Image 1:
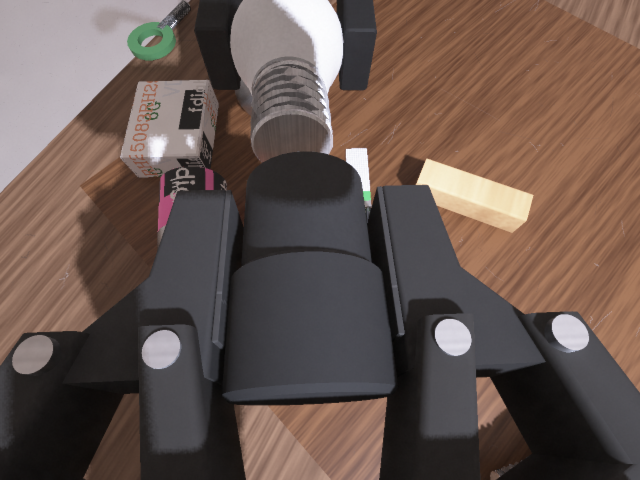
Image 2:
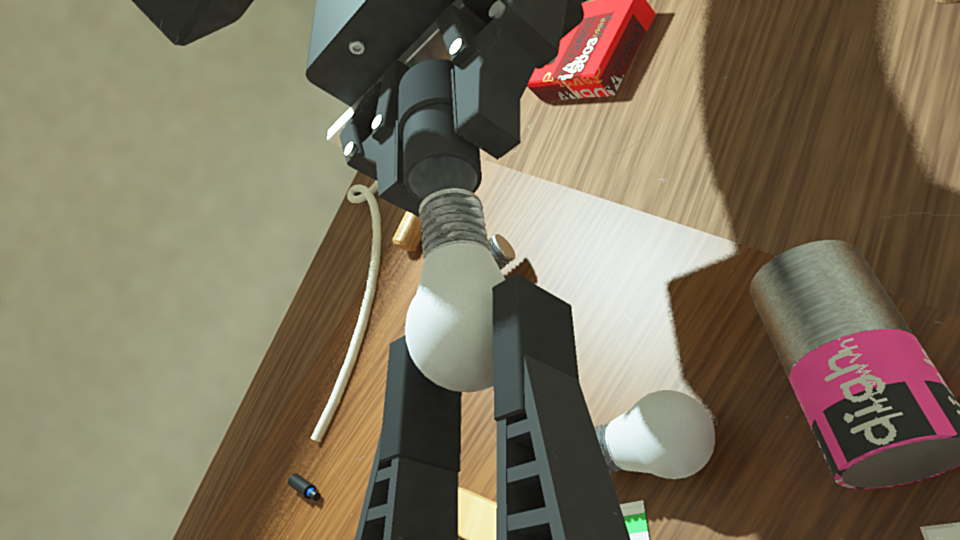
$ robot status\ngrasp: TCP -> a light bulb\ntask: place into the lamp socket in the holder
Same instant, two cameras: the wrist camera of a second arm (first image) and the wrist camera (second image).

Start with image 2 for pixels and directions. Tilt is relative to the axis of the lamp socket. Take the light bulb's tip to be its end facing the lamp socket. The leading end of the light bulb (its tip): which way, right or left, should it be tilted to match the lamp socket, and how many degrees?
Right, 4°

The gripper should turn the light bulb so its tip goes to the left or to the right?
So the tip goes to the right.

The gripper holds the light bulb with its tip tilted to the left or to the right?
The tip is tilted to the left.

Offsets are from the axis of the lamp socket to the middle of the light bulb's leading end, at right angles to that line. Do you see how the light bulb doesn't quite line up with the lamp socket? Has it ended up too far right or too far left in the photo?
It's ended up too far right.

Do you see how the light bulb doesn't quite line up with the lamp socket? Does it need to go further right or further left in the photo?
It needs to go further left.

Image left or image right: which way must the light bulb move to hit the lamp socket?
Image left

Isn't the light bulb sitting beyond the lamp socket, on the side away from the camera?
No

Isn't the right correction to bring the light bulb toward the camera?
No

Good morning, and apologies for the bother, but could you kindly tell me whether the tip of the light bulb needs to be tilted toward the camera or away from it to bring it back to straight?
Away
